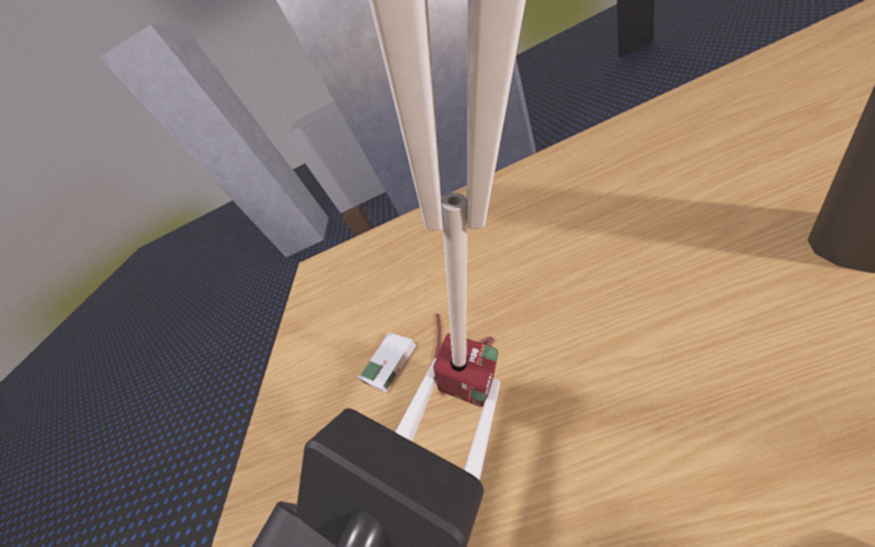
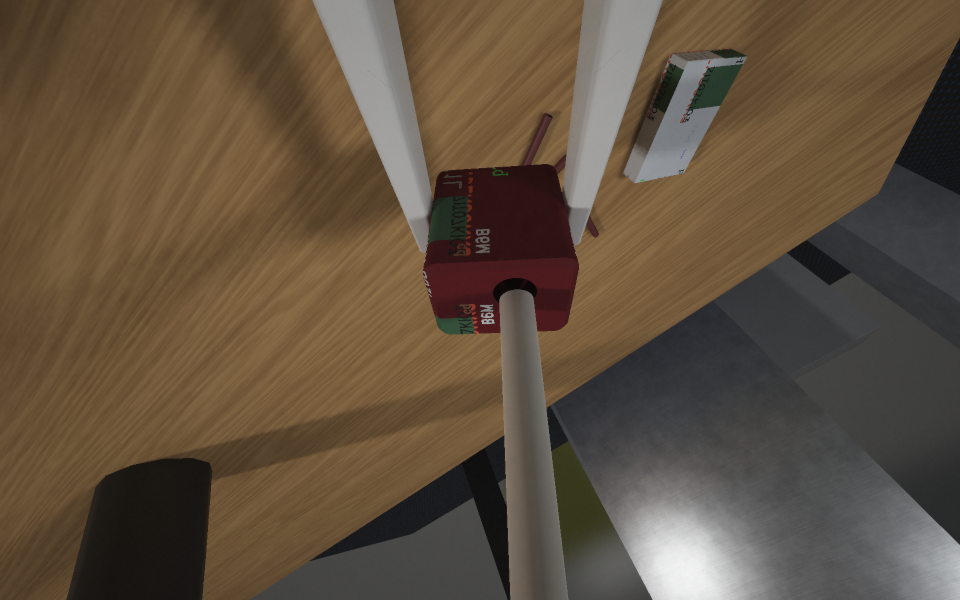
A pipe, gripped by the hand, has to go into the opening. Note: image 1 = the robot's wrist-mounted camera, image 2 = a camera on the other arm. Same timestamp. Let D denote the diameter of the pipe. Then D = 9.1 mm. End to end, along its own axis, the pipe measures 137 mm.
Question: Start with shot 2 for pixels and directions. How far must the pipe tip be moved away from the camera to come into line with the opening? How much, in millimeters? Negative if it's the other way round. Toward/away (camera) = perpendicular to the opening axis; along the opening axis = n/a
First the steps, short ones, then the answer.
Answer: Shot 2: leading end at (516, 300), opening at (514, 292)
Shot 1: leading end at (459, 359), opening at (458, 363)
Let g be the gap along the axis, d the offset away from shot 2's camera, and s the offset to the right in shot 2
s ≈ 0.2 mm
In shot 2 it looks 2.1 mm out along the axis: 0.77 g + 0.64 d = 2.1
In shot 1 it looks 2.4 mm out along the axis: 0.37 g + 0.88 d + 0.3 s = 2.4
Solving: g = 0.8 mm, d = 2.3 mm
Answer: -2.3
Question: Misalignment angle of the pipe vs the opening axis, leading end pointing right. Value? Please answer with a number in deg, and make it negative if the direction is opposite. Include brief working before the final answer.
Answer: Leading end at (516, 300)
50 mm back along its center line: (533, 521)
If it were straight, that would be at (533, 521)
The difference has a component of 0.0 px left
At about 5.72 px/mm, that's 0.0 / 5.72 = 0.0 mm
Its tail end leans asin(0.0 / 50) = 0° that way
Answer: 0
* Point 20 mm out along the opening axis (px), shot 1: (458, 351)
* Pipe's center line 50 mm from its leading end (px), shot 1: (458, 324)
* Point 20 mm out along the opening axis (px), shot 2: (519, 360)
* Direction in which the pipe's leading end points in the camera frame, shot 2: [0.01, -0.78, 0.63]
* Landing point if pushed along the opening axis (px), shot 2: (516, 298)
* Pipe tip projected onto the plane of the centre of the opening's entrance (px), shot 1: (459, 360)
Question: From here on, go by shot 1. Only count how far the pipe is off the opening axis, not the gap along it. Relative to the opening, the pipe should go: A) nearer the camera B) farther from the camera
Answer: A
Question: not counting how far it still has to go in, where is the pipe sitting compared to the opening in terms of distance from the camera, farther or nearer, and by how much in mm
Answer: farther, 2.2 mm
